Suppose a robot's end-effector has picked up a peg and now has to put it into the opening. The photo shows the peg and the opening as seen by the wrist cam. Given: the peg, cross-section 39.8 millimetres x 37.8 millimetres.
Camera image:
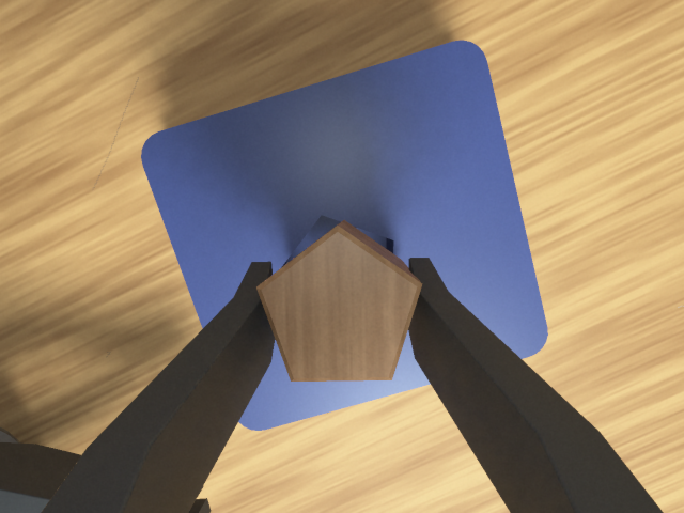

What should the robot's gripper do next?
Swing the peg's tail end 6° toward the bottom of the picture, pivoting on its leading end. Turn it 15° anticlockwise, as seen from its tail end. Move the peg 1.9 mm to the left. Then push it straight in.

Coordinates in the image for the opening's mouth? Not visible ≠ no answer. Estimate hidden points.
[340, 276]

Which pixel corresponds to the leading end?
[345, 278]

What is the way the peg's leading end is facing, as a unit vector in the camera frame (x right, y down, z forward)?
[0.02, -0.09, 1.00]

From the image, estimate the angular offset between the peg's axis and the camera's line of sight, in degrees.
8

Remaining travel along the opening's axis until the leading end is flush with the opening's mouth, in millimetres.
Unclear from nearly end-on: probably 0 to 7 mm. A look from the side would settle it.

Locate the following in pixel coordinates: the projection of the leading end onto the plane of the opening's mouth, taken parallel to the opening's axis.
[345, 277]
